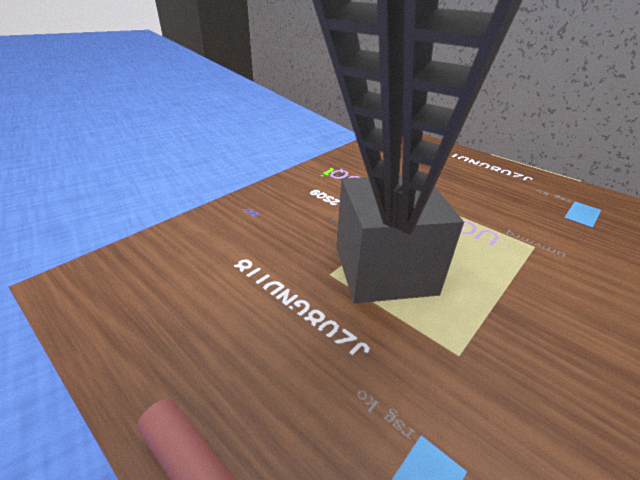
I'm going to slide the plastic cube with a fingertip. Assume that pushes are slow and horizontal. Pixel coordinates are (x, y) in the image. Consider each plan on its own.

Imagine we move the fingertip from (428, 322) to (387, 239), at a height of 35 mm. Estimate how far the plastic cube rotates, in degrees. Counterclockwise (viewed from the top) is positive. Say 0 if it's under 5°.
-15

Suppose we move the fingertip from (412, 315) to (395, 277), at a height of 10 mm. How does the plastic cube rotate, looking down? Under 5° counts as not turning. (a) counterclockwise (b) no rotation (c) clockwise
b

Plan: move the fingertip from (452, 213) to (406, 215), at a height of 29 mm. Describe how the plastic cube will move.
It slides, and turns counterclockwise by about 25° (seen from above).

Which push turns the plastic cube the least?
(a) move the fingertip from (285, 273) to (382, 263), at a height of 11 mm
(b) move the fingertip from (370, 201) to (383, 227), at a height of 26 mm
(b)

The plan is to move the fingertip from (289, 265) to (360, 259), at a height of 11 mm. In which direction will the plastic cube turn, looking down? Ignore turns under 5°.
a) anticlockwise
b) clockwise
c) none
c

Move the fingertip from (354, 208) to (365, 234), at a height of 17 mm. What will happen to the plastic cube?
It slides, and turns counterclockwise by about 25° (seen from above).
